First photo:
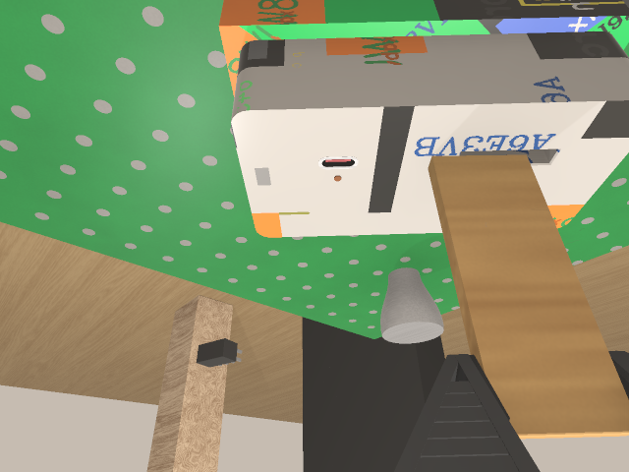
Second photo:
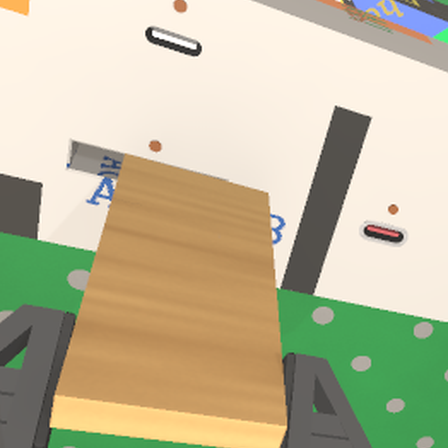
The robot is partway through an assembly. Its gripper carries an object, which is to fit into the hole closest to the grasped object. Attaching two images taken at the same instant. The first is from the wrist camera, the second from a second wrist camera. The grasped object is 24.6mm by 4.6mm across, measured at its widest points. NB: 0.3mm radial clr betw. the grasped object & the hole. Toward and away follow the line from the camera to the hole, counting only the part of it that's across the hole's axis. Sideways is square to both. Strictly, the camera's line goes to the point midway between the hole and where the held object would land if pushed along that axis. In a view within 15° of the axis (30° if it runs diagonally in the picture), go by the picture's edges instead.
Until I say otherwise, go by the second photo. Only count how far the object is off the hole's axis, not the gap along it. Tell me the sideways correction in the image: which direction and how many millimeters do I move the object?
Left, 8 mm
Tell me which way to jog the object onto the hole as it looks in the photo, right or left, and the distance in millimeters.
Left, 8 millimeters
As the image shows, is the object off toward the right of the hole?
Yes
